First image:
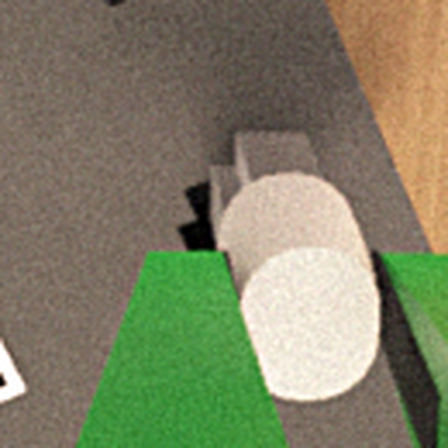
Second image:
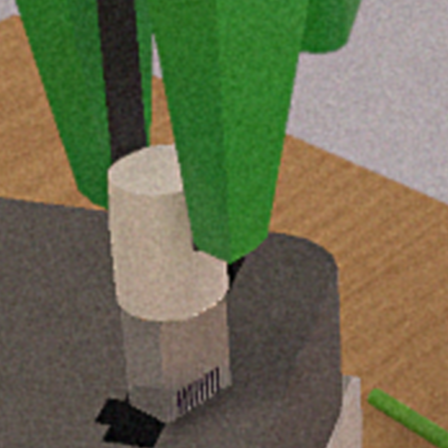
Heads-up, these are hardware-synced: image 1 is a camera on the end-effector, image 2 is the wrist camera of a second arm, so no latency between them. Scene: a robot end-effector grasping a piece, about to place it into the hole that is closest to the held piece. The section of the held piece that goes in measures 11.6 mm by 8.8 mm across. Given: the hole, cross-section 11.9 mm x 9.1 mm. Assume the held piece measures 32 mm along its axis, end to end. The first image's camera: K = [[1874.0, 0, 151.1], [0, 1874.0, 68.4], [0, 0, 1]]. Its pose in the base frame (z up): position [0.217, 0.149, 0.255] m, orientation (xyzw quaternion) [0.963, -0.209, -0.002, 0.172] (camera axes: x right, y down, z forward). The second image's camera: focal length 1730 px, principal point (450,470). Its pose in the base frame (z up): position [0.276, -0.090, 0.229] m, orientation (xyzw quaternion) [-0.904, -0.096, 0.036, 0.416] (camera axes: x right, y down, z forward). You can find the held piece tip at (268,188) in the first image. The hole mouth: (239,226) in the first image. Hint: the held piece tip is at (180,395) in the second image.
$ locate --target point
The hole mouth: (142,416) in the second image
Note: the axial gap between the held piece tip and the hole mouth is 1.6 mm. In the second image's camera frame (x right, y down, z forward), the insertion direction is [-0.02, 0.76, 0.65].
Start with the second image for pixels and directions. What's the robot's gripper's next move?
Swing the piece's rear end 4° toward the camera, pivoting on its leading end. Twist it 25° counterclockwise, as seen from its rear end. Move the piece 5 mm left and 1 mm toward the camera. Then push it straight in.
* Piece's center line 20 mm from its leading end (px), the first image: (292,267)
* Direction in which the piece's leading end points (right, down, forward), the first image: [-0.04, -0.28, 0.96]
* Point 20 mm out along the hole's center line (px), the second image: (125,286)
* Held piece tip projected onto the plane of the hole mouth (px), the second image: (182,405)
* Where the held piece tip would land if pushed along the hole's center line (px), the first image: (266,182)
